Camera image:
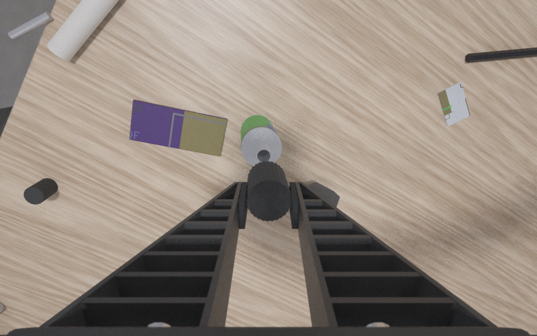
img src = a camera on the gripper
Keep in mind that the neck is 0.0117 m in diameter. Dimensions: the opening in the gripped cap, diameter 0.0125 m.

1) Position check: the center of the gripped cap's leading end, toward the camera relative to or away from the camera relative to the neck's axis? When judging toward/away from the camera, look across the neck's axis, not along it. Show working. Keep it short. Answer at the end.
Leading end at [266, 179], neck at [263, 156]
Gap along the axis ≈ 86.4 mm
Pushed straight on, it lands at [256, 136]
Its miss has a component of 20.3 px toward the camera
Scale that way ≈ 1.32 px/mm
Offset = 20.3 / 1.32 = 15.4 mm
Answer: toward
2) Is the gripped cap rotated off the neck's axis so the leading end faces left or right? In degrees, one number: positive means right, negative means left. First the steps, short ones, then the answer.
Leading end at [266, 179]
20 mm back along its center line: [268, 196]
If it were straight, that would be at [270, 196]
The difference has a component of 2.0 px left
At about 2.47 px/mm, that's 2.0 / 2.47 = 0.8 mm
Its back end leans asin(0.8 / 20) = 2° that way, so its leading end points right
Answer: 2
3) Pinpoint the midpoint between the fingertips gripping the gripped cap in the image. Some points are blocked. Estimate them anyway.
[268, 193]
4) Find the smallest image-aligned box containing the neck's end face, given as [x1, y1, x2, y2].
[256, 148, 271, 163]
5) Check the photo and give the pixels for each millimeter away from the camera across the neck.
1.3
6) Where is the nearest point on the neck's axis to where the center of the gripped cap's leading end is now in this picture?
[277, 207]
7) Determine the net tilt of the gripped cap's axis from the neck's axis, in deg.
2 deg
